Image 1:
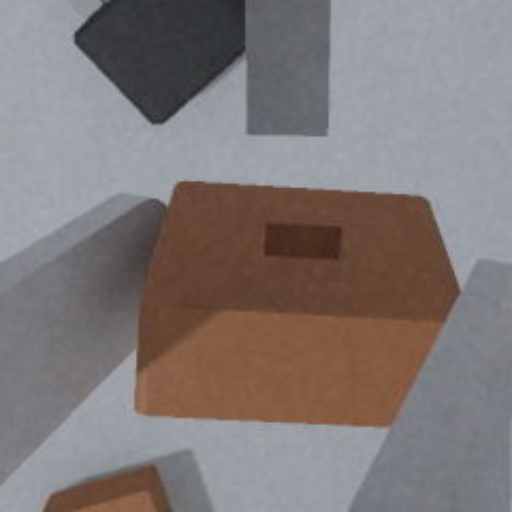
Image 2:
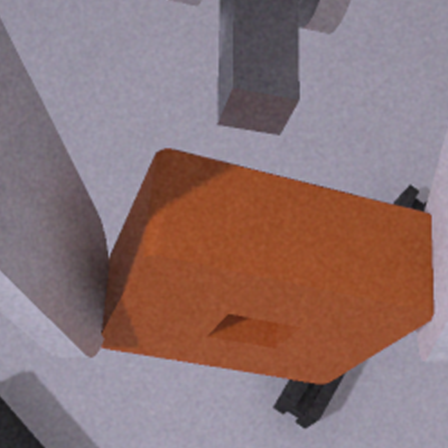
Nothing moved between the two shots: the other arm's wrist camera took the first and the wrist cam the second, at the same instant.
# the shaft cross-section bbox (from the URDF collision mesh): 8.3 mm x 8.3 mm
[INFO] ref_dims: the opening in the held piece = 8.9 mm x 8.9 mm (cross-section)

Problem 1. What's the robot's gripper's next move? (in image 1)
Swing the held piece's back end 4 degrees right, pivoting on its leading end. Roll it 4 degrees counterclockwise, as seen from its back end. Move the held piece 0.0018 m left and 0.0043 m closer to the camera. Then guide it straight on.
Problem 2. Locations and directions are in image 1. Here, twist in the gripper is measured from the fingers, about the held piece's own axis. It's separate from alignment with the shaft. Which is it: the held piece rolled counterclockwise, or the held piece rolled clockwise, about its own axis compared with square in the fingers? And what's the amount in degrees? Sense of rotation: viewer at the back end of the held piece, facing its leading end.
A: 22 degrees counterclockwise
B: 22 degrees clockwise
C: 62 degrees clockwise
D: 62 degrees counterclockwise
B
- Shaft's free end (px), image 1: (289, 123)
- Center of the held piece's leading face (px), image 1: (304, 240)
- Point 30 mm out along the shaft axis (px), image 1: (287, 382)
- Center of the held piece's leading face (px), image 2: (260, 240)
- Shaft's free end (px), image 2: (257, 112)
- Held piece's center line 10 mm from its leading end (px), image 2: (254, 316)
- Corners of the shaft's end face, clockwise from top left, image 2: (232, 87), (299, 100), (280, 135), (217, 125)
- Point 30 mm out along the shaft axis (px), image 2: (256, 343)
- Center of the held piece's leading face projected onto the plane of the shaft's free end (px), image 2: (260, 133)
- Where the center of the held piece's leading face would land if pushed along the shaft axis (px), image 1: (306, 111)
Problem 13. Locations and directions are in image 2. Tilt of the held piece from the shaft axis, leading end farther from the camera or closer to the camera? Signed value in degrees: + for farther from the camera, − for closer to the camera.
1
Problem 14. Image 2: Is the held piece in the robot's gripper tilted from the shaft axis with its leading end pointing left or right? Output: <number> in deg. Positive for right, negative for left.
4
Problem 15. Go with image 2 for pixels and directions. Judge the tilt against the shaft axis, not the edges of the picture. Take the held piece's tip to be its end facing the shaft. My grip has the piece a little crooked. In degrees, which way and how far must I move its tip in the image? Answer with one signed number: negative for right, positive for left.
4°
